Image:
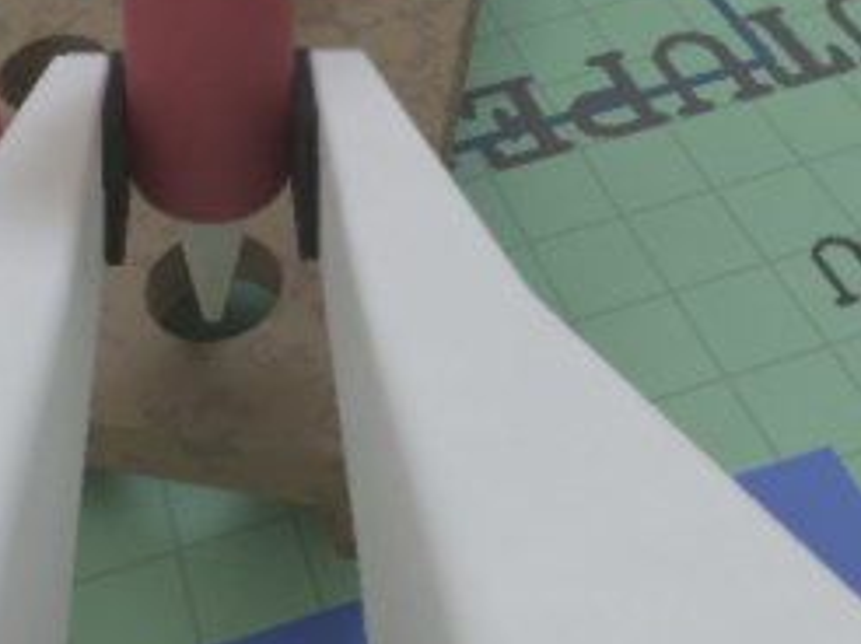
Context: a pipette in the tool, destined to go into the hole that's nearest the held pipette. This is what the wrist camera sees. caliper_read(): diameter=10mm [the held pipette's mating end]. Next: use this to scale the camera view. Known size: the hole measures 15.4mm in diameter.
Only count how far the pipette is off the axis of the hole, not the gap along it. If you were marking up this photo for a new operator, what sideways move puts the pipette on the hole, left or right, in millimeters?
Right, 0.7 mm

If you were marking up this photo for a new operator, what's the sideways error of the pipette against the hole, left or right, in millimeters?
Left, 0.7 mm

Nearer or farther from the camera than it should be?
nearer

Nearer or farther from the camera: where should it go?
farther

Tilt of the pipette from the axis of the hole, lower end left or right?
left

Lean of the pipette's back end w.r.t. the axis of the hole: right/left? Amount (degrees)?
right, 7°
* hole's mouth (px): (213, 284)
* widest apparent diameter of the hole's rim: 140 px
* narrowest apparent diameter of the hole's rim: 109 px
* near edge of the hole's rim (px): (223, 341)
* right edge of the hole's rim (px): (281, 269)
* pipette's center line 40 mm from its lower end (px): (208, 18)
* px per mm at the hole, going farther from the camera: 7.1

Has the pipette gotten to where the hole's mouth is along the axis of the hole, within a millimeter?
yes
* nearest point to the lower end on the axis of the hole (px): (213, 282)
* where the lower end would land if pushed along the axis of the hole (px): (213, 316)
